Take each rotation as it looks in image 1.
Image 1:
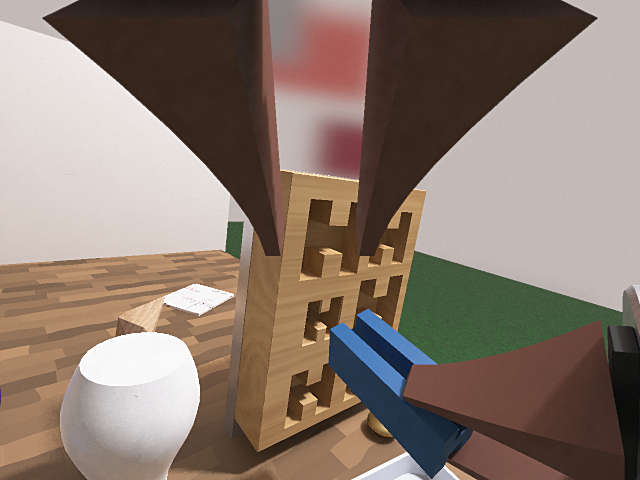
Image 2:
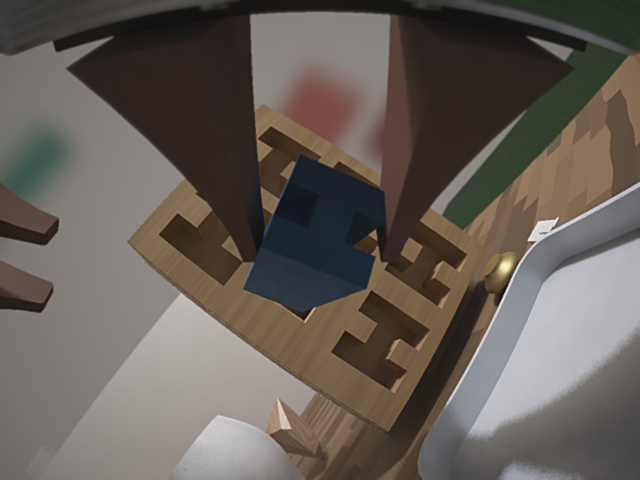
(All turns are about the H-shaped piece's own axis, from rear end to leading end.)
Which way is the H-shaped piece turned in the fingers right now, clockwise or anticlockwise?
clockwise
